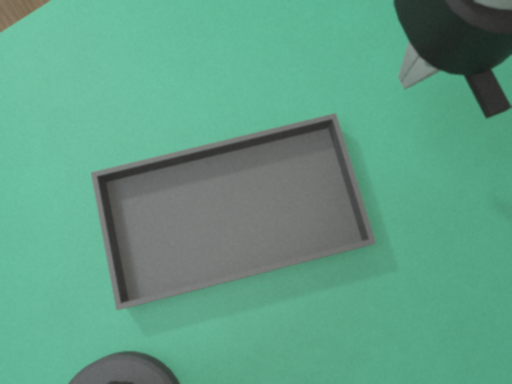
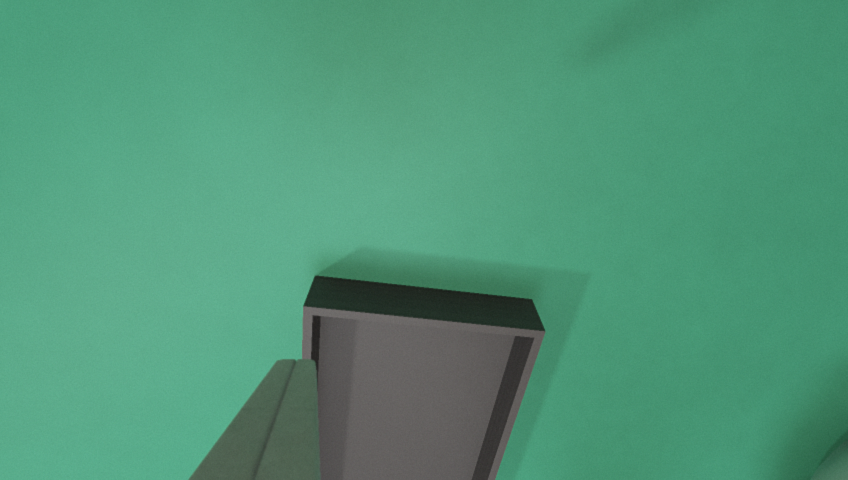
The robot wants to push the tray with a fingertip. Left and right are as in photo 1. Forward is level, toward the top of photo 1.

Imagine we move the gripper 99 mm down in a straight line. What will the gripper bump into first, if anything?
The table
